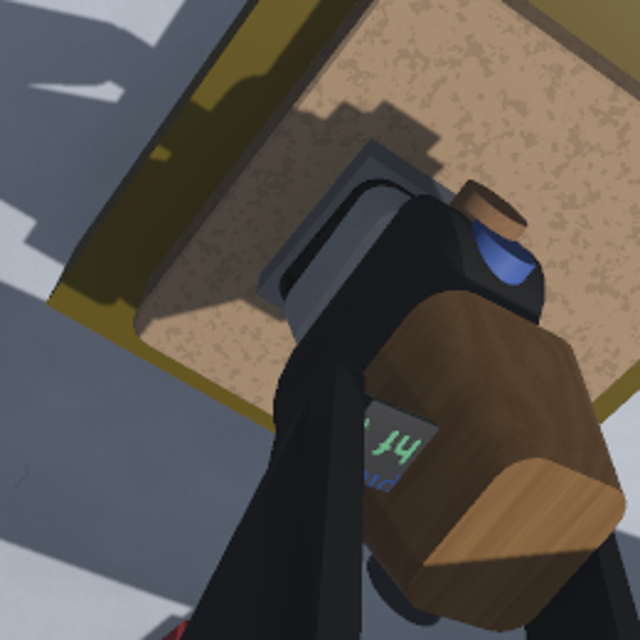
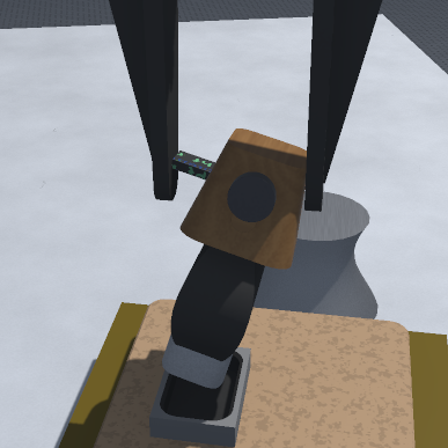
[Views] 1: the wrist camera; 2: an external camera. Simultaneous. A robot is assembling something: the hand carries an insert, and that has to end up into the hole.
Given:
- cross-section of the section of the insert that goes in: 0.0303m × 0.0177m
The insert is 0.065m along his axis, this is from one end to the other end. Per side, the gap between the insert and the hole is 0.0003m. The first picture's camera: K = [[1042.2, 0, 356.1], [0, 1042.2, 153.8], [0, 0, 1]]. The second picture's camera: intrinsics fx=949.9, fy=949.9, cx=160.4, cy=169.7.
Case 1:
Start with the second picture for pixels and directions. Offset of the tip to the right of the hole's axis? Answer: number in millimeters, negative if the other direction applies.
-2
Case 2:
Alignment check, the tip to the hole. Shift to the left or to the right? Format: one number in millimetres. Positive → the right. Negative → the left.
2
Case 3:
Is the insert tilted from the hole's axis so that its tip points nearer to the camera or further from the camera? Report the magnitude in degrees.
9° nearer
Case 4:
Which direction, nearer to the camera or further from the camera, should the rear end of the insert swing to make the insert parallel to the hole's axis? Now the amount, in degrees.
9° nearer
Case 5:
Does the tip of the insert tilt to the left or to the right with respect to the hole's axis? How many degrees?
17° left
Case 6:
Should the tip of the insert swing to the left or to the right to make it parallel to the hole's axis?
Right
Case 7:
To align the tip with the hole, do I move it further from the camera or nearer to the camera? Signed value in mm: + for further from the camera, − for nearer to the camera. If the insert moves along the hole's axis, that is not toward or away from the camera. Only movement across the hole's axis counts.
-3
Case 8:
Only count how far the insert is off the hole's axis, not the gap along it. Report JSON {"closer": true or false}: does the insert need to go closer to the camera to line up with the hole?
{"closer": true}
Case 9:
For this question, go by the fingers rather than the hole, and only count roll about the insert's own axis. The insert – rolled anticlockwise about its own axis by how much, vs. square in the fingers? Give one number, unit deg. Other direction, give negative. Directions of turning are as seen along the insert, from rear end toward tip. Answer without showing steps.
0
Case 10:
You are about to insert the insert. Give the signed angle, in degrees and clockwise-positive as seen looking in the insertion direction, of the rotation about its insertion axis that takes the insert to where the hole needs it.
-2°
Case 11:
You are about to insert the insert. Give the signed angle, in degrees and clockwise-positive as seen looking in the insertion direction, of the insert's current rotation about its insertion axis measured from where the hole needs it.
+2°
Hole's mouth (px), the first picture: [363, 261]
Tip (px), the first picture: [361, 263]
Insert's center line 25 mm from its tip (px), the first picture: [409, 349]
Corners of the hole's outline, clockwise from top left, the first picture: [373, 174], [457, 228], [355, 340], [274, 291]
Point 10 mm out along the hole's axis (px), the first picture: [361, 293]
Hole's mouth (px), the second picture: [202, 380]
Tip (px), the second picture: [197, 358]
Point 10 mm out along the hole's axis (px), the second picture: [202, 352]
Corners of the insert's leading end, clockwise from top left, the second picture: [178, 329], [231, 348], [218, 391], [159, 369]
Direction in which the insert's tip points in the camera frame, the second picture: [-0.29, 0.92, 0.28]
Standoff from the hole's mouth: 6 mm
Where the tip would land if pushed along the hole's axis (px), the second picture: [197, 374]
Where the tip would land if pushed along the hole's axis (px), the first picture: [363, 246]
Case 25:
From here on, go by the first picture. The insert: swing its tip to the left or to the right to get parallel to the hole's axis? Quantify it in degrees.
19° right
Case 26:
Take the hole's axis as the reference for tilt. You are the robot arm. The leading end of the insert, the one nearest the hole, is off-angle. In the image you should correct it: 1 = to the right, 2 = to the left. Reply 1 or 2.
1
